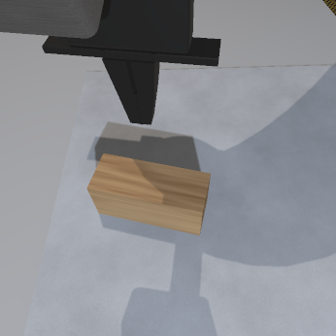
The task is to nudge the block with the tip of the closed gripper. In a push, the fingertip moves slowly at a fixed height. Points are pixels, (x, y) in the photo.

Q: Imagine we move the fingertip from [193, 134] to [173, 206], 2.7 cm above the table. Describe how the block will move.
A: It slides, and turns clockwise by about 40° (seen from above).
